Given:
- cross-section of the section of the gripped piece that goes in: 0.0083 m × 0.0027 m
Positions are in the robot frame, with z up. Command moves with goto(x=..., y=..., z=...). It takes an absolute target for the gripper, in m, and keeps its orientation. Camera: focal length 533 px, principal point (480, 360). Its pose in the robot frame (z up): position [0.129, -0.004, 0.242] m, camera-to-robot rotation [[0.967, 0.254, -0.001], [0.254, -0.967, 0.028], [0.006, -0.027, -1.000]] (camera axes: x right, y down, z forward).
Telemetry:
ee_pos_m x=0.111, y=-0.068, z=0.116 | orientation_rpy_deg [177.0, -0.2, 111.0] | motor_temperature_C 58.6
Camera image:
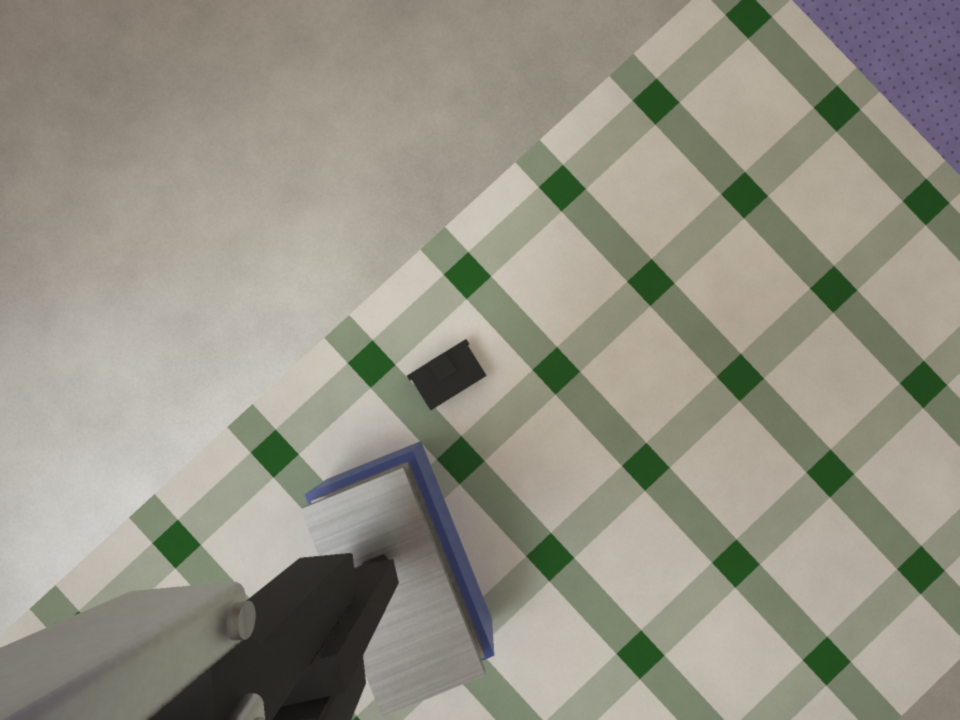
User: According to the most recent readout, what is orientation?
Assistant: [177.0, -0.2, 111.0]
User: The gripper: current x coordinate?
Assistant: 0.111 m
